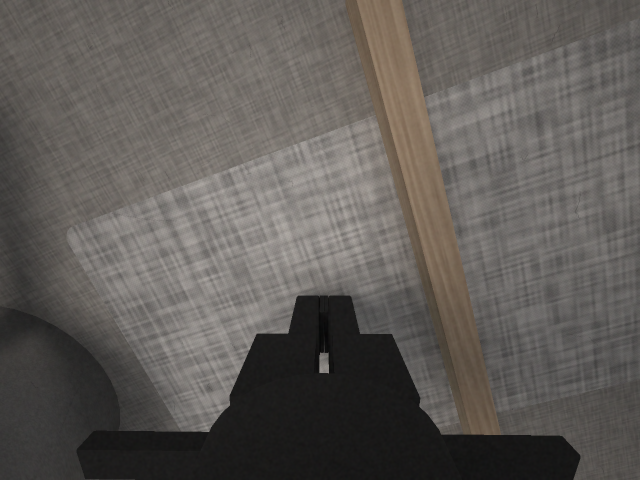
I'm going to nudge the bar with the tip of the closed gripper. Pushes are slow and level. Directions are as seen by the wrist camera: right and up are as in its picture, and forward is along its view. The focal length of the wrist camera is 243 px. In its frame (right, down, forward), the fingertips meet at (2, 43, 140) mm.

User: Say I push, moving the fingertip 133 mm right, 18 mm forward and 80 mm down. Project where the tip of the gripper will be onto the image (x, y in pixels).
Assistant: (528, 429)

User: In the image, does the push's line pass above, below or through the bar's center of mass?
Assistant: Below it

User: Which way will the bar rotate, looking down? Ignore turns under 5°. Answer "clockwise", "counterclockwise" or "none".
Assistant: counterclockwise
